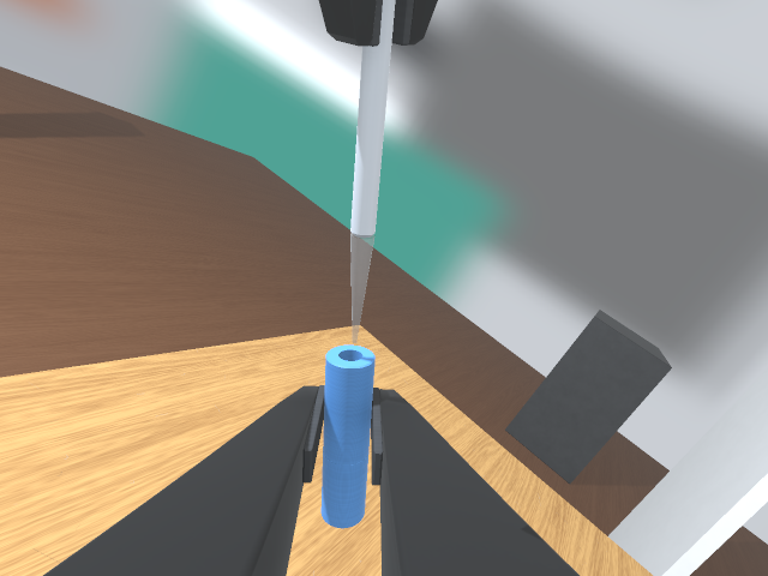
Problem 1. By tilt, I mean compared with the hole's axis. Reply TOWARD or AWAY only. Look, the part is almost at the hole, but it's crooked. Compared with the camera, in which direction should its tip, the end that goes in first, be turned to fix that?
TOWARD
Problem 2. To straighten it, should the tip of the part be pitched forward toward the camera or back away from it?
The tip should be pitched forward toward the camera.
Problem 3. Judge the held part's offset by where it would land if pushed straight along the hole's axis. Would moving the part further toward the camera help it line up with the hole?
No
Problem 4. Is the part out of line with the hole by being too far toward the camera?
Yes
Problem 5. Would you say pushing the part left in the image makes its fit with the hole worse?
No
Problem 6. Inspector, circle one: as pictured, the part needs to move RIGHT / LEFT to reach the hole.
Left
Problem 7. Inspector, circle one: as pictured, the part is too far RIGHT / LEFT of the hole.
Right
